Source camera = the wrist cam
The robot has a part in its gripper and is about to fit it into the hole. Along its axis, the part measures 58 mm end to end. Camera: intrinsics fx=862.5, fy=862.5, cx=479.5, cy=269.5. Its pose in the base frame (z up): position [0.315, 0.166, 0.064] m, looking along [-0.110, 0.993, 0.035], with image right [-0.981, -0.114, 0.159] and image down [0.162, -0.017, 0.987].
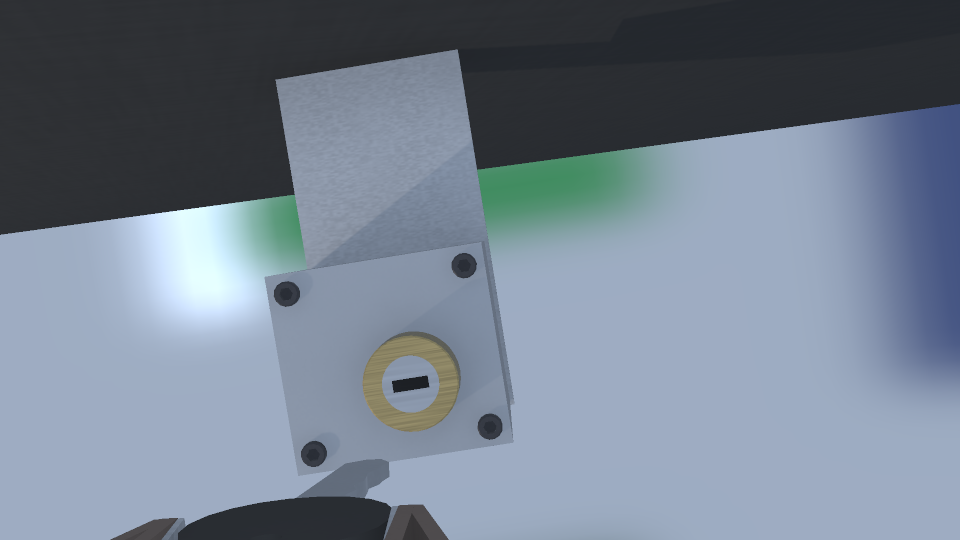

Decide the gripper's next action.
Tilt the part's tail end 6 degrees right and 4 degrees down in the image, pivoting on its tip. Turn it 5 degrees counterclockwise, as seen from its tail end. Move the part 3.2 mm up in the image. Then push it straight in.
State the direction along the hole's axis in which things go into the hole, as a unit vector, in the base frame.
[-0.13, 0.99, 0.00]
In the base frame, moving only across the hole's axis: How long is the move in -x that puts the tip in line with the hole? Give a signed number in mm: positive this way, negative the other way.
+0.3
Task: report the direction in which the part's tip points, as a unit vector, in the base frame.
[-0.23, 0.97, 0.08]
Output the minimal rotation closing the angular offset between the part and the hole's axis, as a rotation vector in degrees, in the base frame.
[-5, -1, -6]
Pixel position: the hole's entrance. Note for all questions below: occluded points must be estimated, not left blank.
(410, 384)
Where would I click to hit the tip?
(374, 466)
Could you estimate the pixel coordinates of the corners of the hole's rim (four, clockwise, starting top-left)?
(391, 380), (427, 375), (429, 387), (393, 392)
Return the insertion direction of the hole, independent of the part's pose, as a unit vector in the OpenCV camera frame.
[0.02, -0.04, 1.00]
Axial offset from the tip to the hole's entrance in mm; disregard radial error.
Can't tell exactly from nearly end-on: roughly 59 to 83 mm. A side view would help.
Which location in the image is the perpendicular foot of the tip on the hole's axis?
(373, 448)
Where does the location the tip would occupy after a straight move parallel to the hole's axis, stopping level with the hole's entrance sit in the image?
(411, 396)
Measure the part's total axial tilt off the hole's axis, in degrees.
7 degrees
